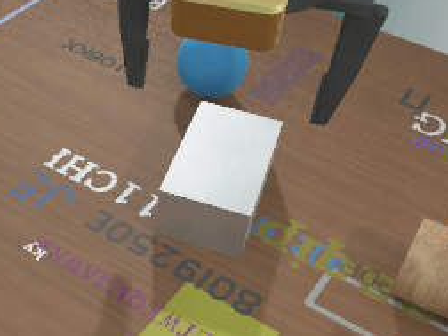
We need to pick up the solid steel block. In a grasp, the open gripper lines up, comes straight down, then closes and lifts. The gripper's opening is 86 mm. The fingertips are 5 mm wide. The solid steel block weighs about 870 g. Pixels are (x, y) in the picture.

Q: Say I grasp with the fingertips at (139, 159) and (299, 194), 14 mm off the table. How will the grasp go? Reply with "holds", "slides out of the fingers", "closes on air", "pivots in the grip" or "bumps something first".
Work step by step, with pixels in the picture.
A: Way in: clear.
The fingers overlap it by 16 mm from their tips.
Width at the pads: 46 mm
Once gripped, the pads press on it about 5° from head-on.
Weight: about 870 g
Center of mass: (219, 175), 0 mm horizontally from the middle of where it's gripped
The pads can hold that.
Answer: holds
